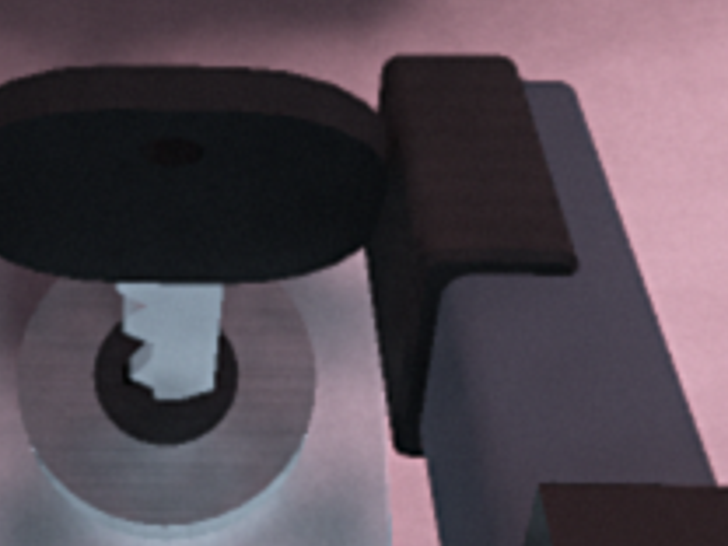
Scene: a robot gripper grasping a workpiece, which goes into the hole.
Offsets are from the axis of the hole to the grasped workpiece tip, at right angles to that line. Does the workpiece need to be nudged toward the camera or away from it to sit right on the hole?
Away from it

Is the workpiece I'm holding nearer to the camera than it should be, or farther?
It's nearer than it should be.

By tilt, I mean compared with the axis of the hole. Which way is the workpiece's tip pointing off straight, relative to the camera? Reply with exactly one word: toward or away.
toward

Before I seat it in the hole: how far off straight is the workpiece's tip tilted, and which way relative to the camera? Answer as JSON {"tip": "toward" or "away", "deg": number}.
{"tip": "toward", "deg": 2}
